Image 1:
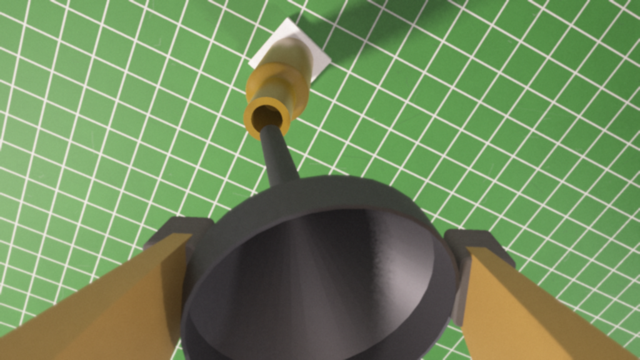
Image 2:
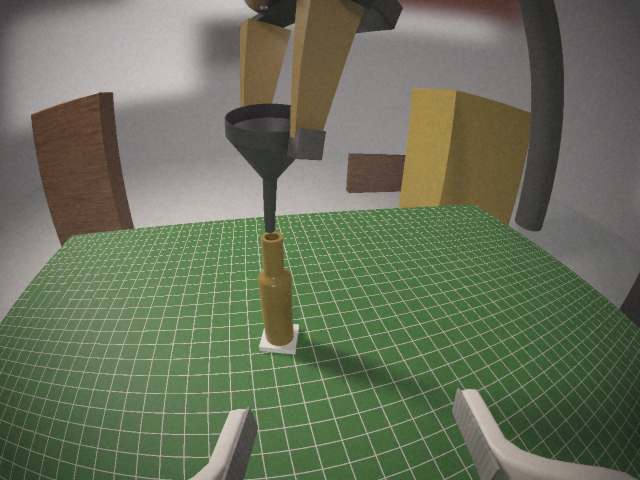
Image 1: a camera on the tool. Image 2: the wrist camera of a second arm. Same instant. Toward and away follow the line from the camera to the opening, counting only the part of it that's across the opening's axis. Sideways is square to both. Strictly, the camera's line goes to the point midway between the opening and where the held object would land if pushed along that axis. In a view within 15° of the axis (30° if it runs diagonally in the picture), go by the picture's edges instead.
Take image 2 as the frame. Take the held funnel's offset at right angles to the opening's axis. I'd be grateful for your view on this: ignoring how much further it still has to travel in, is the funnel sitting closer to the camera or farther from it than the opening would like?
closer
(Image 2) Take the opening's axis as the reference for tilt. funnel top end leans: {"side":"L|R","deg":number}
{"side":"R","deg":2.1}
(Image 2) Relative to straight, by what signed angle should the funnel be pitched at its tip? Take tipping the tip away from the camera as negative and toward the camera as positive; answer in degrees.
+14.4°
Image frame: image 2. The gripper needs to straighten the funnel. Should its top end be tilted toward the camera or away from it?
away
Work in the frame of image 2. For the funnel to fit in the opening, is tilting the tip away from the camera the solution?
No
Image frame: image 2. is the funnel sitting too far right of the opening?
no
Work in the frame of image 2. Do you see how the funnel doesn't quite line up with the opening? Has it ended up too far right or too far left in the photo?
It's ended up too far left.
